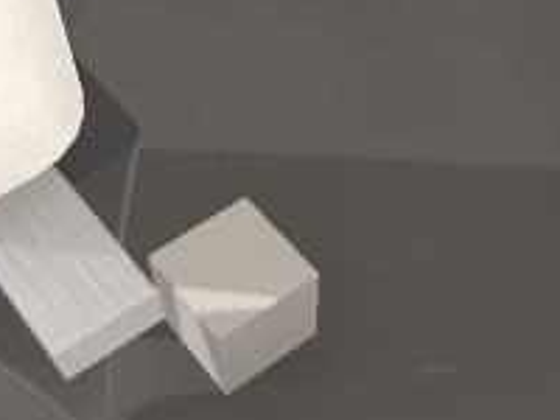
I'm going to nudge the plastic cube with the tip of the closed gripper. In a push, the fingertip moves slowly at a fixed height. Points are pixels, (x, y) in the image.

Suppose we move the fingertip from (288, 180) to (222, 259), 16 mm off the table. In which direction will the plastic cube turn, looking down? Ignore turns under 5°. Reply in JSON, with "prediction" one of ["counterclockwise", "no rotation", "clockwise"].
{"prediction": "counterclockwise"}
